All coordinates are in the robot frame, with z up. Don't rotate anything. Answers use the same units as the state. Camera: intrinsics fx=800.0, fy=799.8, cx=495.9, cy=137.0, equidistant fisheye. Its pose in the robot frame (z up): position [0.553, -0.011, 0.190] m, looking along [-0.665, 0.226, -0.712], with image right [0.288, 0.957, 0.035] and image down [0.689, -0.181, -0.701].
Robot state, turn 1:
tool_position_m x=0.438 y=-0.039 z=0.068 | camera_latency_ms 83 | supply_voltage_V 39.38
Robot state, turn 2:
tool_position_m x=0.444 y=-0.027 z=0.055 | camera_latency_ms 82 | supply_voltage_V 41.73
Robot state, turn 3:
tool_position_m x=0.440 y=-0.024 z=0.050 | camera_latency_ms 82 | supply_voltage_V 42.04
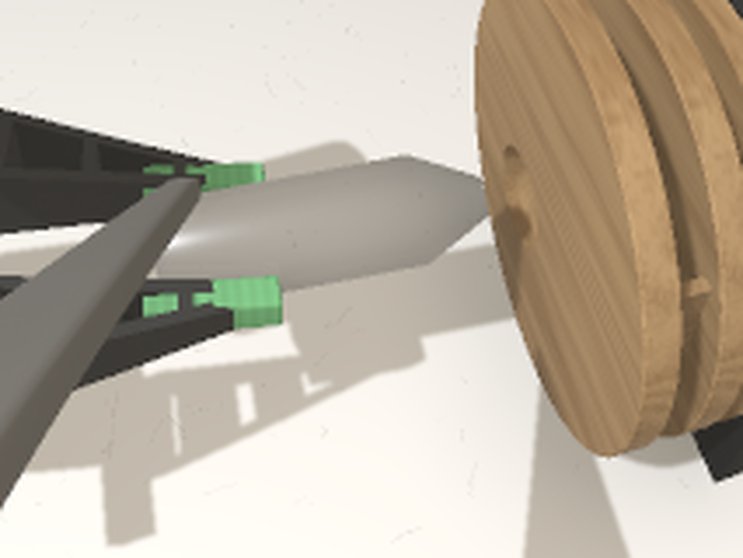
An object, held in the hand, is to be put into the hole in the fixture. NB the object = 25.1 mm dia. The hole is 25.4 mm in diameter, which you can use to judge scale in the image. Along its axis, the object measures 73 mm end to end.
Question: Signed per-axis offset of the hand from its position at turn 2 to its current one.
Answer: x=-0.004 y=0.003 z=-0.005
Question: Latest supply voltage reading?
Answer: 42.04 V
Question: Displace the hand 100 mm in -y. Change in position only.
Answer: x=0.000 y=-0.100 z=0.000
